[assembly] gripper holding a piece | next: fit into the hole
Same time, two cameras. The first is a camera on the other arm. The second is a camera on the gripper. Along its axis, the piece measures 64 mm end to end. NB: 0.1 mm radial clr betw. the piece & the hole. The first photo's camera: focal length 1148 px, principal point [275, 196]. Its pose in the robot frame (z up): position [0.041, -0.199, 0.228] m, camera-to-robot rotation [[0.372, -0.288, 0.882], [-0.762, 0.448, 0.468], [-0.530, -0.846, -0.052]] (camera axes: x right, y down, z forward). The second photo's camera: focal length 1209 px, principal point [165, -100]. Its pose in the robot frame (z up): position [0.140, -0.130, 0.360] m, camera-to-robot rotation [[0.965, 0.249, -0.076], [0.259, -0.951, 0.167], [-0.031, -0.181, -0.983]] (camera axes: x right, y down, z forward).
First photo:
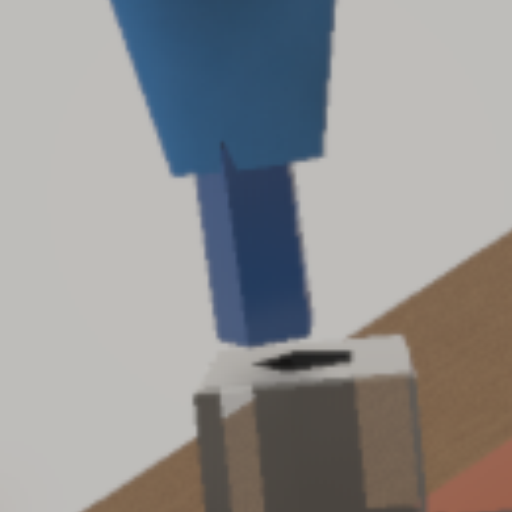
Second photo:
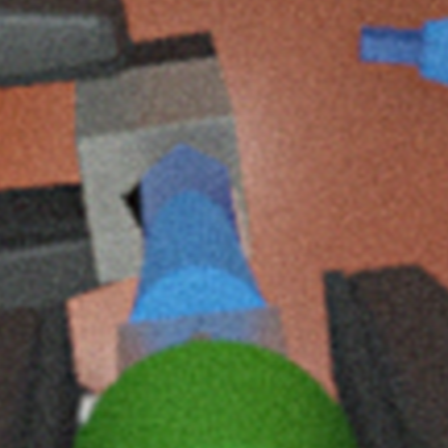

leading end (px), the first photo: [269, 335]
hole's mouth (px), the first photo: [306, 360]
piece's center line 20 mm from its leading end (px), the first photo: [243, 140]
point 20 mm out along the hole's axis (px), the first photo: [287, 159]
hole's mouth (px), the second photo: [165, 202]
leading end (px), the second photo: [185, 181]
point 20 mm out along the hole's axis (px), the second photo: [178, 296]
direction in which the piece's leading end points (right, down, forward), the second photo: [-0.03, -0.24, 0.97]
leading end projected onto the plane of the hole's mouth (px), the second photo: [184, 172]
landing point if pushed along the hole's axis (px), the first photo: [271, 357]

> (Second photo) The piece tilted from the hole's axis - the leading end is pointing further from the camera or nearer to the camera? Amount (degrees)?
2° further

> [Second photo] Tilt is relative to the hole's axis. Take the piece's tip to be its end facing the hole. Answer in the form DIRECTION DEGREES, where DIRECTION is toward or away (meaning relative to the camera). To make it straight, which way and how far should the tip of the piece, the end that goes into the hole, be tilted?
toward 2

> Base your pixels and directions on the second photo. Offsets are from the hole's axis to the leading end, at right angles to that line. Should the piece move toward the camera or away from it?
away

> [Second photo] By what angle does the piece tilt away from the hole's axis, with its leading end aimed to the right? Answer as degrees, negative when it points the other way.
2

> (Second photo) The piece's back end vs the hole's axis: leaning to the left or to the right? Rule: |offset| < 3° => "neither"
neither

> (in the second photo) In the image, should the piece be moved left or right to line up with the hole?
Left

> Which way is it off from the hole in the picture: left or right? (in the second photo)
Right
